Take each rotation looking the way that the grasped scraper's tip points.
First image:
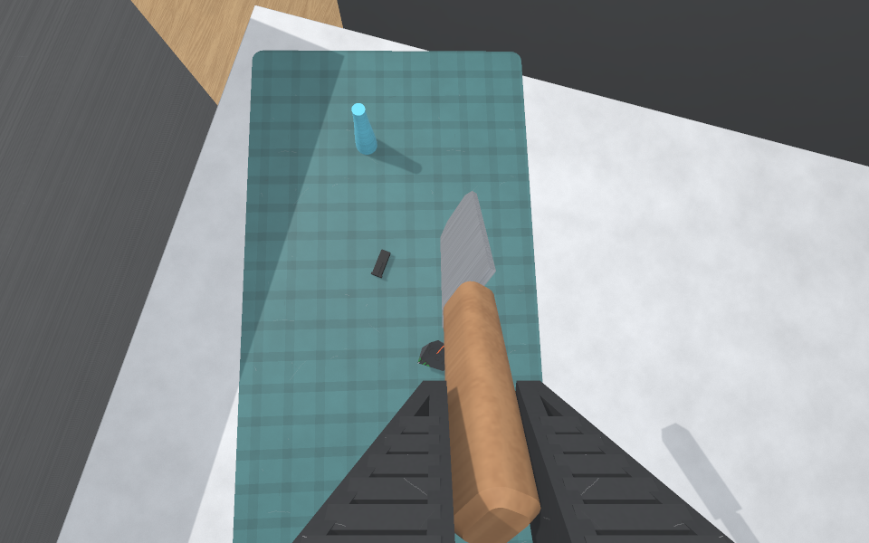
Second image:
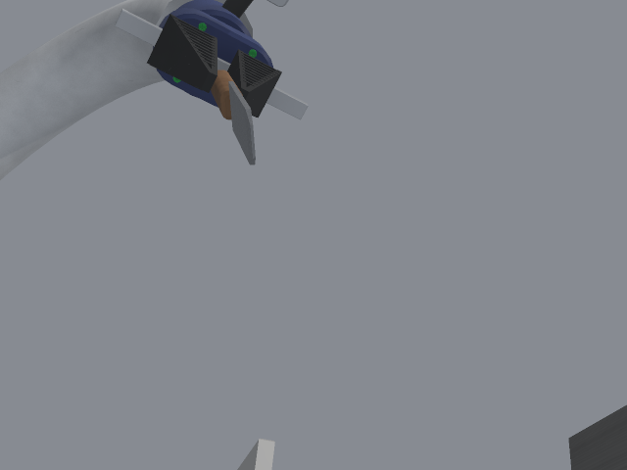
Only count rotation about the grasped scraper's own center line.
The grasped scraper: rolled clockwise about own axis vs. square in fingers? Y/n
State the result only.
Yes

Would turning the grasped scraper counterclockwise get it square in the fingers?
Yes

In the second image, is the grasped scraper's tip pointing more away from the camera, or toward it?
Toward
